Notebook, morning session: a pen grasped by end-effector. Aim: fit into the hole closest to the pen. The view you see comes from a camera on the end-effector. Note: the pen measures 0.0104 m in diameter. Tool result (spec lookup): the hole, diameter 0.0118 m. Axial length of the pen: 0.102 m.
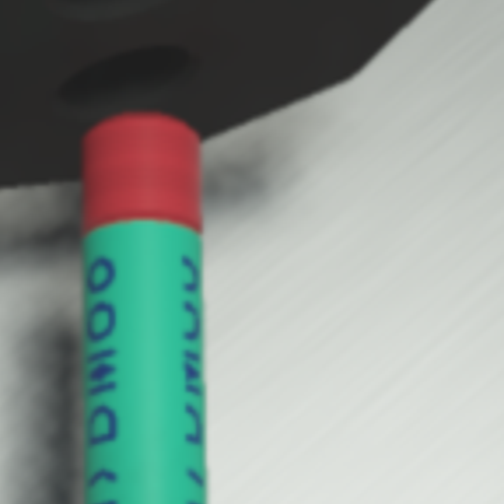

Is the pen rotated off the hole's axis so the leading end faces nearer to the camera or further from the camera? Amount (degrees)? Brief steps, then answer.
If it were straight, the pen would be seen about 70° from end-on
It's seen about 65° from end-on
Its back end leans 70 - 65 = 5° nearer to the camera, so its leading end points further from the camera
=> 5° further
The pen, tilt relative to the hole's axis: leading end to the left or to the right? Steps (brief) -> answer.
Leading end at [140, 134]
20 mm back along its center line: [143, 353]
If it were straight, that would be at [205, 348]
The difference has a component of 59.9 px to the left
At about 11.66 px/mm, that's 59.9 / 11.66 = 5.1 mm
Its back end leans asin(5.1 / 20) = 15° that way, so its leading end points to the right
=> Right
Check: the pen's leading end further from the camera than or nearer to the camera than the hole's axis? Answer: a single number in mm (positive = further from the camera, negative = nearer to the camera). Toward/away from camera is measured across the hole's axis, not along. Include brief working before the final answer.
Leading end at [140, 134], hole at [126, 84]
Gap along the axis ≈ 3.9 mm
Pushed straight in, it lands at [128, 93]
Its miss has a component of 9.0 px further from the camera
Scale that way ≈ 4.42 px/mm
Offset = 9.0 / 4.42 = 2.0 mm
=> 2.0
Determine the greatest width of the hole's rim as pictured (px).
136
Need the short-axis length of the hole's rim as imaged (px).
53
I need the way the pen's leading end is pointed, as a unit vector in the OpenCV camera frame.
[-0.02, -0.98, 0.19]
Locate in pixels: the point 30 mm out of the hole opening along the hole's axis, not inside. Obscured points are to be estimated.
[225, 410]
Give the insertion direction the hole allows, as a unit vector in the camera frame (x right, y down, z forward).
[-0.28, -0.95, 0.12]
